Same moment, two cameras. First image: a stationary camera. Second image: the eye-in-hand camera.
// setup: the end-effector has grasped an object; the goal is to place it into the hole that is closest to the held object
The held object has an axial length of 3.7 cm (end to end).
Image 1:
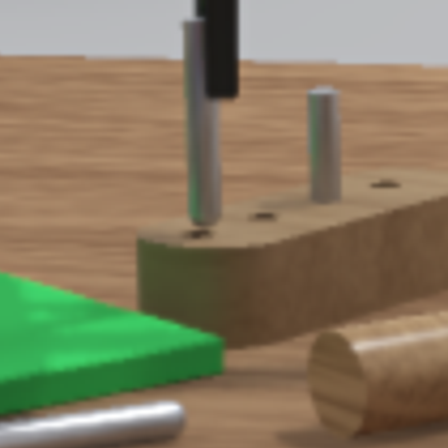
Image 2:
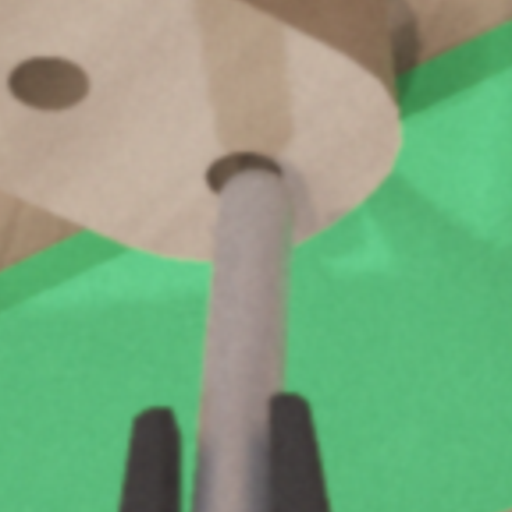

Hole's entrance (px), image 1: (197, 234)
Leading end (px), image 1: (205, 228)
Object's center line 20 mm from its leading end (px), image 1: (202, 114)
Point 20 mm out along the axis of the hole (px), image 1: (195, 122)
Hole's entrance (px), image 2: (243, 176)
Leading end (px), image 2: (258, 178)
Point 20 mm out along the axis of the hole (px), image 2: (248, 395)
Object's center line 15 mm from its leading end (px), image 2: (246, 340)
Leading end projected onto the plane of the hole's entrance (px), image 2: (257, 165)
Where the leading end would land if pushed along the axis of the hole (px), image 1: (205, 235)
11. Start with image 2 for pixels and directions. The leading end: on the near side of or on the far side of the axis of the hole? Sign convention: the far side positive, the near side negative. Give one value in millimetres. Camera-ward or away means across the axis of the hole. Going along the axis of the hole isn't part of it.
-1.4
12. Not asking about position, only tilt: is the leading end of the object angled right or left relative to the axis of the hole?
Right
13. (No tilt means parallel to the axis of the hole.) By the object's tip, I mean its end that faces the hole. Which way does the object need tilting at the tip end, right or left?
Left
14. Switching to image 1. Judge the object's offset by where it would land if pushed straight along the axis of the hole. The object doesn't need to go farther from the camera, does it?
Yes, it does.
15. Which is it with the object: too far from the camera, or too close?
Too close to the camera, 1.2 mm.
